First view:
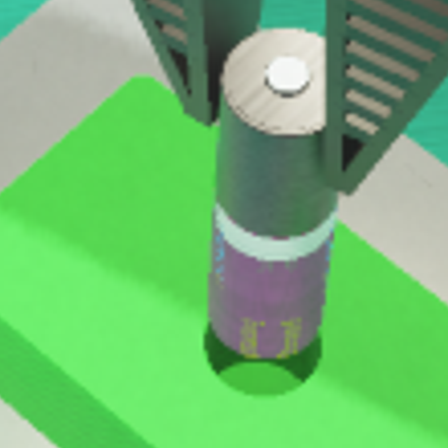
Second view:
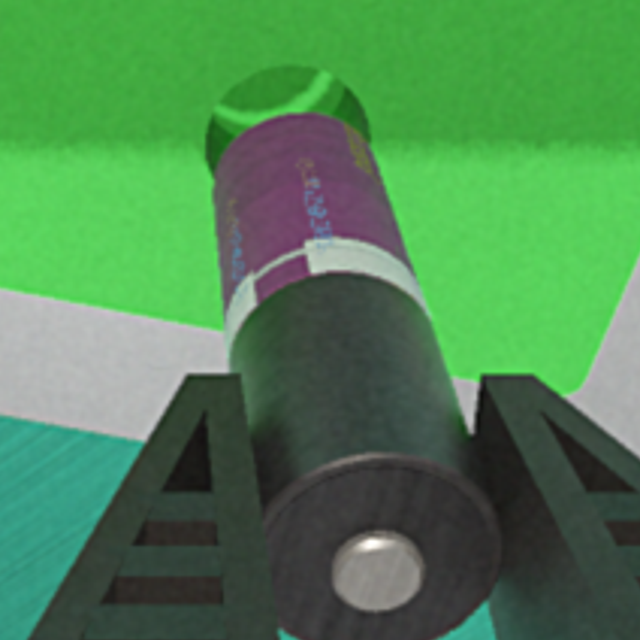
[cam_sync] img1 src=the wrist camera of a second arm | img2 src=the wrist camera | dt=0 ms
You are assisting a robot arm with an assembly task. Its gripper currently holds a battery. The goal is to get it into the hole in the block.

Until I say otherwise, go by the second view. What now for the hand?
It's lined up and straight, so guide it straight in.
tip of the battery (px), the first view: [265, 309]
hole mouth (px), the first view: [262, 344]
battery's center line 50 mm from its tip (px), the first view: [287, 80]
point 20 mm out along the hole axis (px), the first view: [270, 262]
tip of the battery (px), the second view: [296, 190]
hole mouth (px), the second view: [287, 145]
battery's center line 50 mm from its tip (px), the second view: [376, 564]
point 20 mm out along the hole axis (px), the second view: [308, 245]
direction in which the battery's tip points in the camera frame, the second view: [0.00, -0.52, 0.86]
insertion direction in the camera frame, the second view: [0.00, -0.52, 0.86]
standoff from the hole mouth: 0.92 cm
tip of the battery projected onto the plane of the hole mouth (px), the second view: [287, 147]
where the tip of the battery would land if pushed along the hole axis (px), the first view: [261, 345]

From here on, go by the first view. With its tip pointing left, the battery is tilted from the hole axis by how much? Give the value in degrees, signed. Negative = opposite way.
+0.2
